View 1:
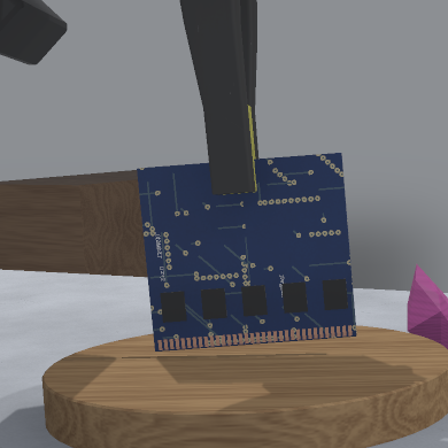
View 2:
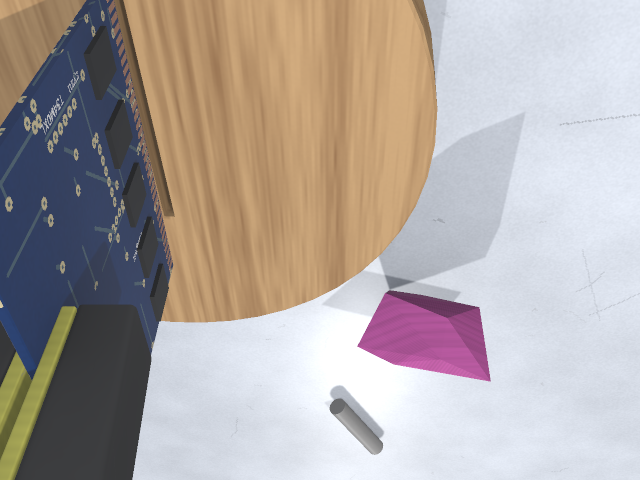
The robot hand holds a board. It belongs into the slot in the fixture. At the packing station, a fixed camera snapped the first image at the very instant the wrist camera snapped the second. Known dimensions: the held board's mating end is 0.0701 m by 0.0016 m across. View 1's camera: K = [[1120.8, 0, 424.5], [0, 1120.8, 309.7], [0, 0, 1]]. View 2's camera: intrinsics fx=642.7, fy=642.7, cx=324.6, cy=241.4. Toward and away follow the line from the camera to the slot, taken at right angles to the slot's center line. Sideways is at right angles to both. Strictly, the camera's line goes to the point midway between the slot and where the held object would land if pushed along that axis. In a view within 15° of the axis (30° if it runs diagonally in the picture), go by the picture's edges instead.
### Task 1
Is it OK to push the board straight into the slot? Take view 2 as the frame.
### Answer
Not yet. Swing the board's rear end 2° to the left and 5° further from the camera, pivoting on its leading end. Shift the board 5.6 mm to the left and 9.7 mm nearer to the camera. Then push it straight in.
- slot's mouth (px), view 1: (224, 355)
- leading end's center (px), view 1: (256, 343)
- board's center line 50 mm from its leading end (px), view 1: (243, 199)
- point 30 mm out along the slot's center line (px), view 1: (220, 270)
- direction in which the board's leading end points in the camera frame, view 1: [0.08, 0.99, 0.09]
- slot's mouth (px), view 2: (138, 90)
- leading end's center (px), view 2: (143, 146)
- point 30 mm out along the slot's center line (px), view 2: (89, 186)
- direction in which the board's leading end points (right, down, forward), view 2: [0.00, -0.68, 0.74]
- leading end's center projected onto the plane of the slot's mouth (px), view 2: (148, 135)
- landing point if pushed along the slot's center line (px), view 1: (256, 355)
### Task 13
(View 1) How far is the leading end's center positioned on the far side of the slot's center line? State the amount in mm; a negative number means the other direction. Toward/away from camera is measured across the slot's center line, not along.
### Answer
-2.0
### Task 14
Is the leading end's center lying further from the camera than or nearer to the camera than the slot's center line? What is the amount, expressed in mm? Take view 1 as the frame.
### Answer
nearer, 2.0 mm
